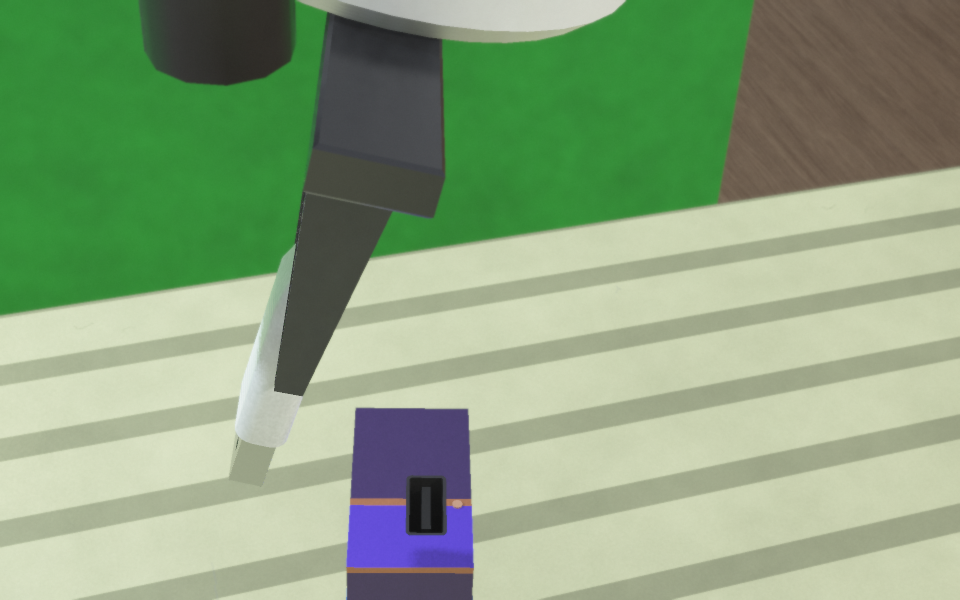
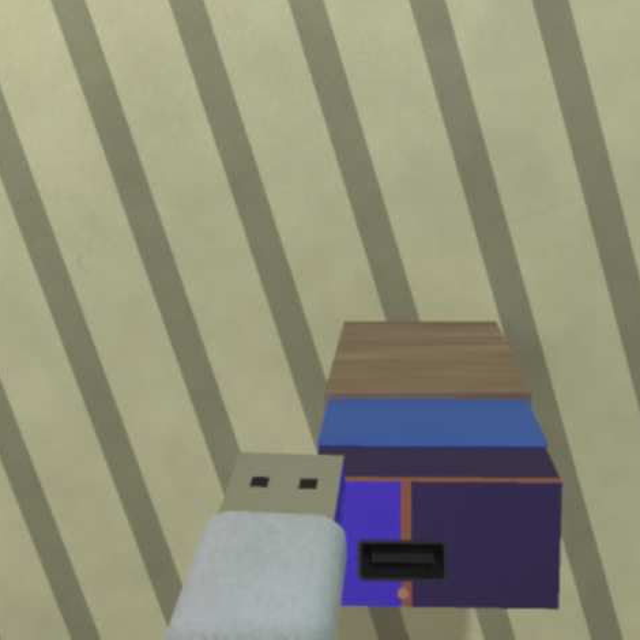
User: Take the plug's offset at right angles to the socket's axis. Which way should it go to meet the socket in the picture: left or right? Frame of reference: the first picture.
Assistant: Right

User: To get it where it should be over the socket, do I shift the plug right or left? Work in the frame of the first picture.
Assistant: right

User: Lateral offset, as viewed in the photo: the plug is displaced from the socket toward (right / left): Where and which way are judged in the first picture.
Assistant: Left

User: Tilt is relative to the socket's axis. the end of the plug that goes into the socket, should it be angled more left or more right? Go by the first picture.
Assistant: right

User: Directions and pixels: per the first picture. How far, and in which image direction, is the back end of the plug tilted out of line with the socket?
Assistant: 16° to the right

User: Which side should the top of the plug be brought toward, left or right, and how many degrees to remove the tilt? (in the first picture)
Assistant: Left, 16°

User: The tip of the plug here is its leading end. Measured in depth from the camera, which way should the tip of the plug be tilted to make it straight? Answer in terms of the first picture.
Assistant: Toward the camera

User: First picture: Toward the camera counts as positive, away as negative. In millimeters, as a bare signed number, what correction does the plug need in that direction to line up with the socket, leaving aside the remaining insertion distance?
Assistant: -12.2

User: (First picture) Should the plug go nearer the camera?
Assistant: No

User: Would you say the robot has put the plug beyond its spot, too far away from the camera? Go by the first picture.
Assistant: No
